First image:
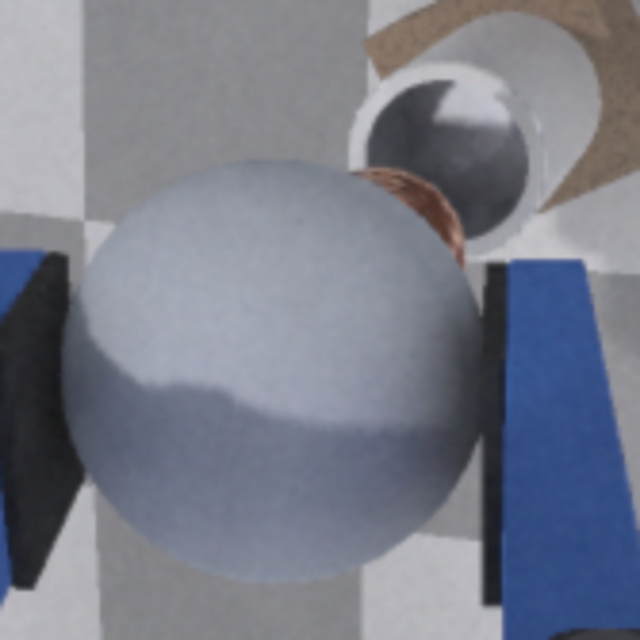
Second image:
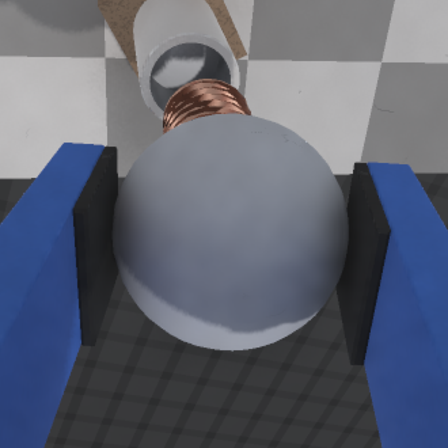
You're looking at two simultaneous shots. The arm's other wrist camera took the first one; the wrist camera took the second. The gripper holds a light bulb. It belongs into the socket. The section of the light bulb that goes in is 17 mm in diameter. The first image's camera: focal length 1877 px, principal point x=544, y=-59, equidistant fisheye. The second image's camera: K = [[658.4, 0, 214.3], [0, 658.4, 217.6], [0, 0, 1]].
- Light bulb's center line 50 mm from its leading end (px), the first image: x=224, y=427
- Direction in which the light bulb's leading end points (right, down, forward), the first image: [0.15, -0.10, 0.98]
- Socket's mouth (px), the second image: x=190, y=82
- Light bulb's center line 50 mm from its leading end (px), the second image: x=242, y=289
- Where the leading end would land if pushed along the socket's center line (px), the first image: x=446, y=187
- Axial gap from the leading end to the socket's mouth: 25.0 mm
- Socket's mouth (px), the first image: x=446, y=161
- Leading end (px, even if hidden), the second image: x=206, y=118
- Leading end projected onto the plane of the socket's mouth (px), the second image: x=191, y=70
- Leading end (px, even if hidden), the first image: x=384, y=248
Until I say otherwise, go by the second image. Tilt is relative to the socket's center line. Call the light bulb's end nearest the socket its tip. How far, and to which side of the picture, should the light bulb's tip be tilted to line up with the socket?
2° to the left
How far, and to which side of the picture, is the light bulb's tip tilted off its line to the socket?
2° to the right
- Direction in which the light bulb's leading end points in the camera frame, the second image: [-0.10, -0.56, 0.82]
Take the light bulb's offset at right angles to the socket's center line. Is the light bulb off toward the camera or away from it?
toward
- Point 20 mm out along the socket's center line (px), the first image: x=398, y=206
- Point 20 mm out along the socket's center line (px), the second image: x=202, y=121
